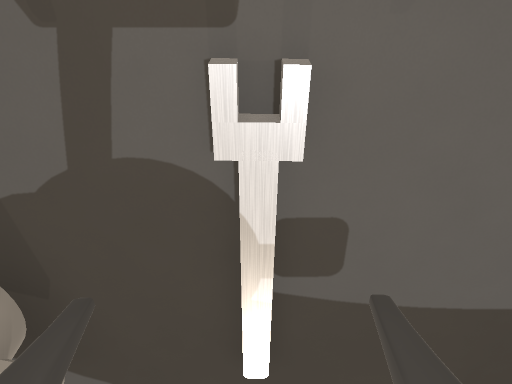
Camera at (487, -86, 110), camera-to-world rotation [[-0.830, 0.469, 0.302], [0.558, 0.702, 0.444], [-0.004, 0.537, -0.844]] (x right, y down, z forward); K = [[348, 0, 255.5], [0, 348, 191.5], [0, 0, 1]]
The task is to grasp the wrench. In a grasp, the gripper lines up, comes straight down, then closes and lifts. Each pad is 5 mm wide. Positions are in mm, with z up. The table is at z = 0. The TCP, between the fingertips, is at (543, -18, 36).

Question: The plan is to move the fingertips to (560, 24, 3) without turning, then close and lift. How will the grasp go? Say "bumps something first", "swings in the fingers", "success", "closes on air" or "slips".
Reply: success

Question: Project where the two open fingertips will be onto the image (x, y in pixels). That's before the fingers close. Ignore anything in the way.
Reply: (165, 309) and (352, 307)
